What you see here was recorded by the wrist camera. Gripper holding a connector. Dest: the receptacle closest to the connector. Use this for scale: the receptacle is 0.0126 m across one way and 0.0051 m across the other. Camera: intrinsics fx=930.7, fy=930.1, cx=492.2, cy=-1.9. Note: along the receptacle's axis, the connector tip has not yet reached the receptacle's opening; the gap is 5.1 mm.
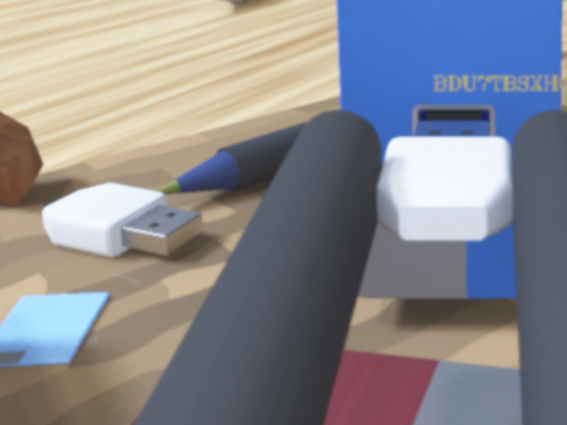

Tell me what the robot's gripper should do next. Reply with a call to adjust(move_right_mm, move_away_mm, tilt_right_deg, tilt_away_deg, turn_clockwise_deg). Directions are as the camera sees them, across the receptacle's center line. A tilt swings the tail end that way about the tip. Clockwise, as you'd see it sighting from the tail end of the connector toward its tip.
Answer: adjust(0.0, 0.0, 0, 0, 0)
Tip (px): (452, 133)
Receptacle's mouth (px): (453, 123)
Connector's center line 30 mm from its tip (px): (444, 211)
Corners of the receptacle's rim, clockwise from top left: (417, 109), (490, 109), (490, 136), (417, 136)
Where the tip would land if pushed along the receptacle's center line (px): (453, 122)
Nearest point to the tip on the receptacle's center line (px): (452, 133)
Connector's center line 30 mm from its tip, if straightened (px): (443, 211)
